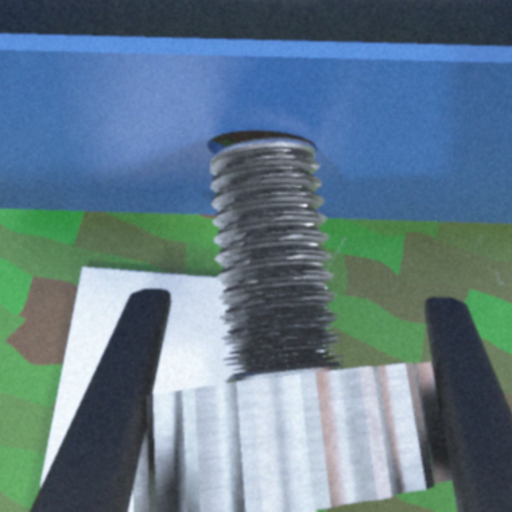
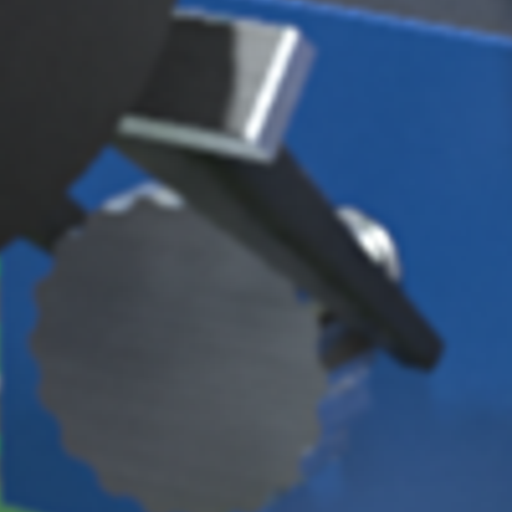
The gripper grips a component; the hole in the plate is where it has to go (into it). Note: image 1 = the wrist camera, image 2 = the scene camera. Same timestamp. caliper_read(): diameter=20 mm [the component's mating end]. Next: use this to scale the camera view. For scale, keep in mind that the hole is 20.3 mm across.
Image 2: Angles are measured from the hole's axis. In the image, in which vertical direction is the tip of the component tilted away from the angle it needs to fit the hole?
Up
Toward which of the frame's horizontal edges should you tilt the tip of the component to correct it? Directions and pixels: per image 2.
Toward the bottom edge
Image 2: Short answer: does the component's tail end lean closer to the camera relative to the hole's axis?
Yes
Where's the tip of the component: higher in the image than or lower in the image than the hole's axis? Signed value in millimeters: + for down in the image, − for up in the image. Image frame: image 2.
-1
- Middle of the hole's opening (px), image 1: (262, 148)
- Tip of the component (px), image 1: (263, 154)
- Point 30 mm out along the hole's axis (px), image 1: (254, 323)
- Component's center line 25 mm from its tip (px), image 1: (277, 298)
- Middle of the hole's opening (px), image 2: (347, 272)
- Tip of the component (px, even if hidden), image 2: (344, 269)
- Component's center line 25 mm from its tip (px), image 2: (267, 311)
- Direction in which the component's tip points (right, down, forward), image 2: [0.39, -0.28, 0.88]
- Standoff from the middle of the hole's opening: 1 mm
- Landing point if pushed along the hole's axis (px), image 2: (349, 267)
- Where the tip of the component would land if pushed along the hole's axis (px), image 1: (263, 147)
